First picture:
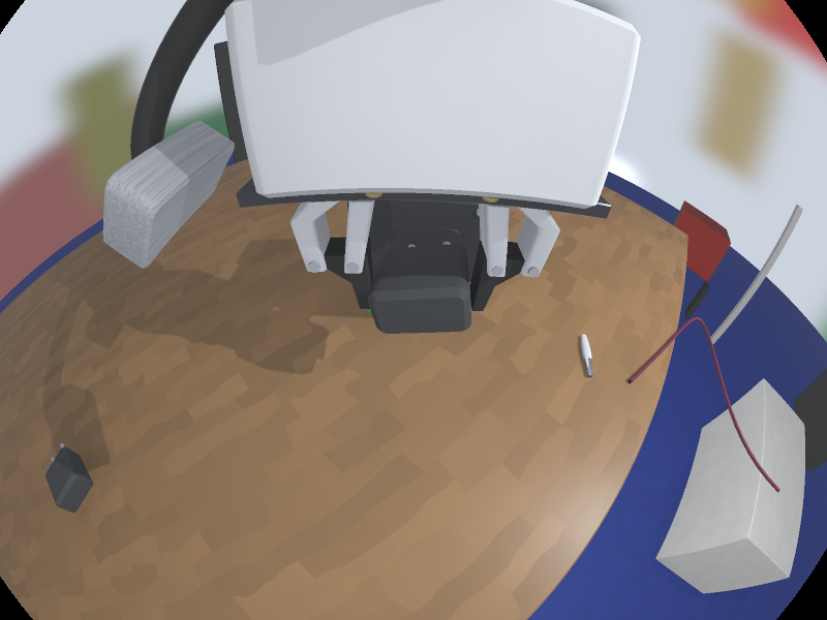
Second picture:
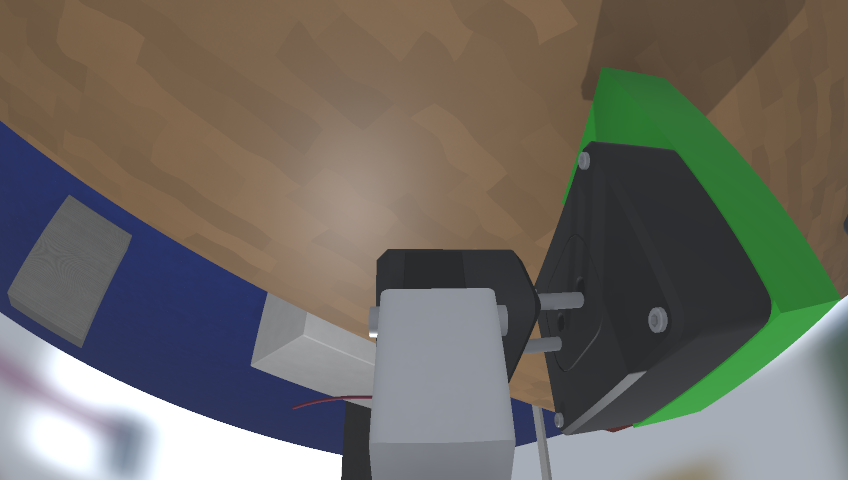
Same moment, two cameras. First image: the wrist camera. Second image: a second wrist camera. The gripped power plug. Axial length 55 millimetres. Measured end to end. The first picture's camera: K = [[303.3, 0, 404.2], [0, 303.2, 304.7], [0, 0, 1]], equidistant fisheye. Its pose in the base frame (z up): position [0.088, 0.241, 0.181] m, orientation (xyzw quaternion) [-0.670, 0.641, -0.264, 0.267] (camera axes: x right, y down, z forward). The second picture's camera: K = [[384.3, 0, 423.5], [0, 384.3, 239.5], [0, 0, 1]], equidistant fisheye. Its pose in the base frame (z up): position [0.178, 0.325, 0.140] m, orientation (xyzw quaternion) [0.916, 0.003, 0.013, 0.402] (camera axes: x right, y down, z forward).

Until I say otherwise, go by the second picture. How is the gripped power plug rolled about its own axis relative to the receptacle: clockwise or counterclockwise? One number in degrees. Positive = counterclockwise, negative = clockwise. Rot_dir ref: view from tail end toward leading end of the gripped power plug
11
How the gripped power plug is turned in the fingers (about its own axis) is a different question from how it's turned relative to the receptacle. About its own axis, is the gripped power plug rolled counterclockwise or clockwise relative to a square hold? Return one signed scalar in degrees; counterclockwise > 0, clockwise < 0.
11
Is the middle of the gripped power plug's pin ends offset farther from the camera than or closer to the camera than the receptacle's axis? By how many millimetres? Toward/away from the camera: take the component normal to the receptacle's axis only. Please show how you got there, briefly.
The second picture: leading end at (570,322), receptacle at (569,306)
The first picture: leading end at (429,245), receptacle at (427,252)
Let g be the gap along the axis, d the offset away from the second picture's camera, and s the offset downward in the second picture
s ≈ 5.0 mm
In the second picture it looks 0.1 mm out along the axis: 0.92 g + 0.39 d - 0.01 s = 0.1
In the first picture it looks 1.1 mm across the axis (right is positive): 0.81 d + 0.58 s = 1.1
Solving: g = 1.1 mm, d = -2.2 mm
Answer: 2.2 mm closer
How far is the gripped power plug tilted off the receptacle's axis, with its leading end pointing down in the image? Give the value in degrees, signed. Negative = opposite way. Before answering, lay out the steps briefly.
Leading end at (570,322)
10 mm back along its center line: (539,325)
If it were straight, that would be at (538,324)
The difference has a component of 0.4 px down in the image
At about 3.49 px/mm, that's 0.4 / 3.49 = 0.1 mm
Its tail end leans asin(0.1 / 10) = 1° that way, so its leading end points up in the image
Answer: -1
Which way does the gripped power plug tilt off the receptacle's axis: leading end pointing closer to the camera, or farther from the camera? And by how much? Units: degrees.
7° farther
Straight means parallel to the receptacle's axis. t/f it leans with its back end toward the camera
true
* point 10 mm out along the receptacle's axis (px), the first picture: (427,263)
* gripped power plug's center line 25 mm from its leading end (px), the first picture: (425,272)
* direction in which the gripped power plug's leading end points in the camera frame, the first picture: [0.13, -0.66, 0.74]
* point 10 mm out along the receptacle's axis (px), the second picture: (538,307)
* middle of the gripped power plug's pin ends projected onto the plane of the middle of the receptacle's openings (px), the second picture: (573,322)
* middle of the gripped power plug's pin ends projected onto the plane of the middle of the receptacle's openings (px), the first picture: (429,244)
